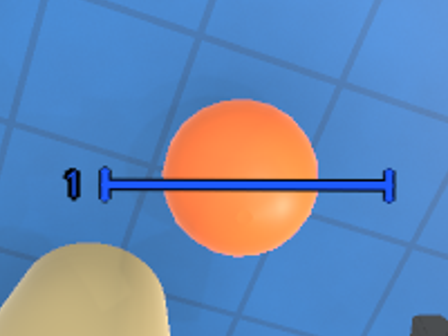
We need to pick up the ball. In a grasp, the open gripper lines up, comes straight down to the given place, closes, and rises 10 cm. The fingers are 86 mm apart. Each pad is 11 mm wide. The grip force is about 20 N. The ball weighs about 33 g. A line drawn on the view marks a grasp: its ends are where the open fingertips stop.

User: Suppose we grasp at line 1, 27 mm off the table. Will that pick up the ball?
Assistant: Yes.
